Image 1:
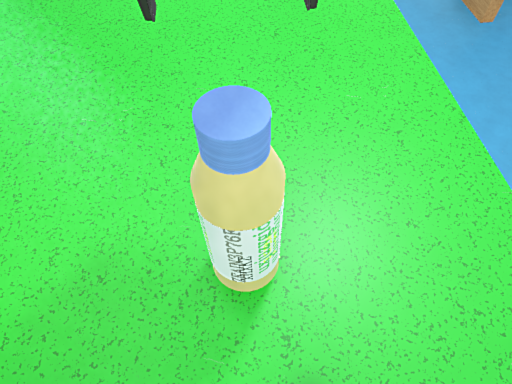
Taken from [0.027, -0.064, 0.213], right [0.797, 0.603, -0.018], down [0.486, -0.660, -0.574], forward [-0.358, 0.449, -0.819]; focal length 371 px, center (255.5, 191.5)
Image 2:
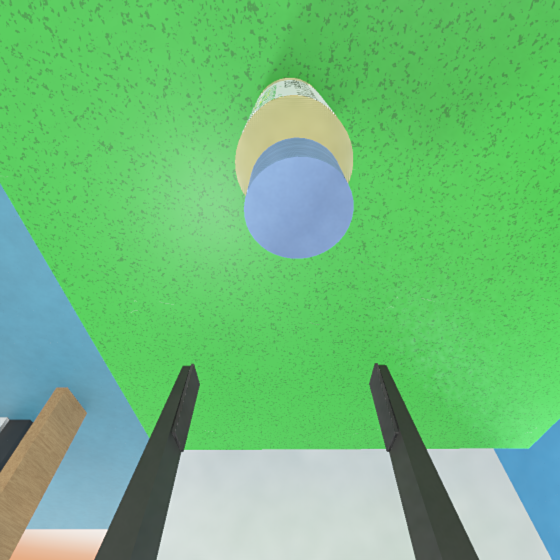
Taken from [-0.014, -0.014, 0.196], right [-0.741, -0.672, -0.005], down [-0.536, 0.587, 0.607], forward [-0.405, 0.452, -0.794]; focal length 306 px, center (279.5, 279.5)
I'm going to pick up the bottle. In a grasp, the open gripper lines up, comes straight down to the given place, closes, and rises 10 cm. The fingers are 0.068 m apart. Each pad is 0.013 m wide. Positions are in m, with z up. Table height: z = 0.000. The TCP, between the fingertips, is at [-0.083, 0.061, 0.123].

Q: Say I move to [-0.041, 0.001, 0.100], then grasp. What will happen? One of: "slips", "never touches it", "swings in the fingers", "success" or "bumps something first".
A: success

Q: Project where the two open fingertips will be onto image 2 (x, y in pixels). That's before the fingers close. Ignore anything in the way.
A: [202, 167] and [424, 164]

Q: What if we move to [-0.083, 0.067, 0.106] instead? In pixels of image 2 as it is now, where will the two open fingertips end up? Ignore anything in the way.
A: [198, 347] and [351, 346]

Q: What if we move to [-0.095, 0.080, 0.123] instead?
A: [196, 405] and [352, 404]

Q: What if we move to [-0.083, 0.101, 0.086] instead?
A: [171, 349] and [295, 348]

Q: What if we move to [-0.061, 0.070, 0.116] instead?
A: [139, 346] and [312, 345]

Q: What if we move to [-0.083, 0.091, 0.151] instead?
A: [134, 475] and [321, 475]

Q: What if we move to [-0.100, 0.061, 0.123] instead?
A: [231, 390] and [396, 389]

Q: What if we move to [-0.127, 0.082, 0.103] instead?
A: [252, 393] and [380, 392]

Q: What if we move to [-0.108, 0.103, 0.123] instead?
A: [192, 432] and [332, 432]
